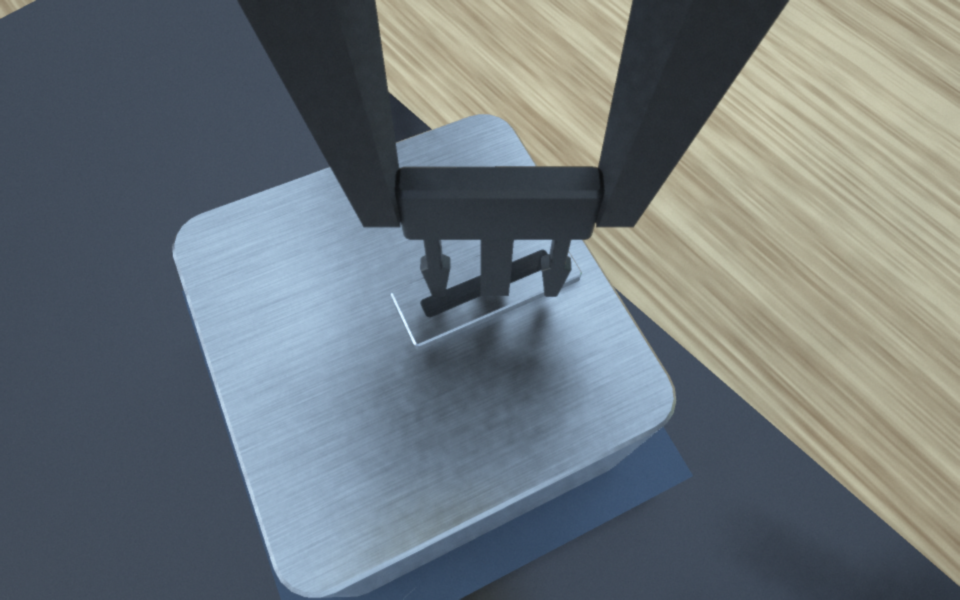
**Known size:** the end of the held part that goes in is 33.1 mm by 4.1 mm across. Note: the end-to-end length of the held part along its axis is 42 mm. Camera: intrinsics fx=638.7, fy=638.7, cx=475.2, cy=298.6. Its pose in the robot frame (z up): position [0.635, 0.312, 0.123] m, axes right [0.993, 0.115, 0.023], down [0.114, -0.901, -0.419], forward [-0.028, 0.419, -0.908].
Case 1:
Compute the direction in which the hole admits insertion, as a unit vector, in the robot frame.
[0.00, 0.00, -1.00]
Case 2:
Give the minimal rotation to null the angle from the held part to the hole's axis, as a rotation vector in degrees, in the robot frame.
[1, 2, 0]
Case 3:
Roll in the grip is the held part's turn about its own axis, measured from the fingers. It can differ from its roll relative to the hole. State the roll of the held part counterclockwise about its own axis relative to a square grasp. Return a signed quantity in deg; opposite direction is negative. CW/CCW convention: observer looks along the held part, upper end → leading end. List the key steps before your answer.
Across its leading end, its midline runs from (431, 289) to (557, 289)
Square in the fingers, that would run from (431, 289) to (557, 289)
So it's rolled about 0°
=> 0
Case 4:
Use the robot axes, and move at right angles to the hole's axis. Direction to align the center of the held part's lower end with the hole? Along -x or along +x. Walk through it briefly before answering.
Move right ≈ -1.8 mm, along [1.00, 0.01, 0.00]
Move to the far side ≈ 3.2 mm, along [-0.01, 1.00, 0.00]
x: -1.8 × 1.0 + 3.2 × -0.01 = -1.8 mm
=> -x
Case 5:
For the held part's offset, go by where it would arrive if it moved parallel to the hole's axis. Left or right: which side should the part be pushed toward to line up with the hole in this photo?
left
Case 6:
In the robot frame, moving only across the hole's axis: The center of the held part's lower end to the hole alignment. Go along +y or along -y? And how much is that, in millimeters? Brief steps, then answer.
Move right ≈ -1.8 mm, along [1.00, 0.01, 0.00]
Move to the far side ≈ 3.2 mm, along [-0.01, 1.00, 0.00]
y: -1.8 × 0.01 + 3.2 × 1.0 = 3.2 mm
=> 3.2 mm +y
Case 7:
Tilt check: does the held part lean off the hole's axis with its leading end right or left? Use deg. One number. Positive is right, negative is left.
2
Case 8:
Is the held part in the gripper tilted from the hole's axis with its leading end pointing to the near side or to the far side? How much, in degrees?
1 degree to the near side
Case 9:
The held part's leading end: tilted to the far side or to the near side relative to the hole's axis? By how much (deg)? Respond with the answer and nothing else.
1 degree to the near side
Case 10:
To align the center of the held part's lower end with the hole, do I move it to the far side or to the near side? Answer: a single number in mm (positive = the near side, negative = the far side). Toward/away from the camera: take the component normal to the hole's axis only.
-3.2
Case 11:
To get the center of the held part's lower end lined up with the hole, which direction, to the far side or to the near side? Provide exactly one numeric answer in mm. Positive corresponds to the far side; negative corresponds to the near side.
3.2
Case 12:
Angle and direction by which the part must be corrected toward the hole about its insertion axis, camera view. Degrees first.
26° counterclockwise
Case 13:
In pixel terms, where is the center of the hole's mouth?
(487, 282)
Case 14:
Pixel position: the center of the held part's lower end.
(494, 289)
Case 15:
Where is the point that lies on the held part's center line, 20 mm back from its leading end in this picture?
(496, 245)
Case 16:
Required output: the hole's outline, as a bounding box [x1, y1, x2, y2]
[418, 248, 554, 318]
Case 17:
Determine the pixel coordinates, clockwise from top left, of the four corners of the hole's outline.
(418, 300), (544, 248), (554, 264), (427, 318)
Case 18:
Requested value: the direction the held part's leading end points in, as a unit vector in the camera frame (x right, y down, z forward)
[0.01, 0.44, 0.90]
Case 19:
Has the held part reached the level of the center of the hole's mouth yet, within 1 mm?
No
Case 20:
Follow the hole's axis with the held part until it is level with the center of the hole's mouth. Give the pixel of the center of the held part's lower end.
(494, 295)
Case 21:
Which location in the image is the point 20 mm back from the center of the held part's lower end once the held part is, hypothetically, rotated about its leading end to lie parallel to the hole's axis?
(499, 247)
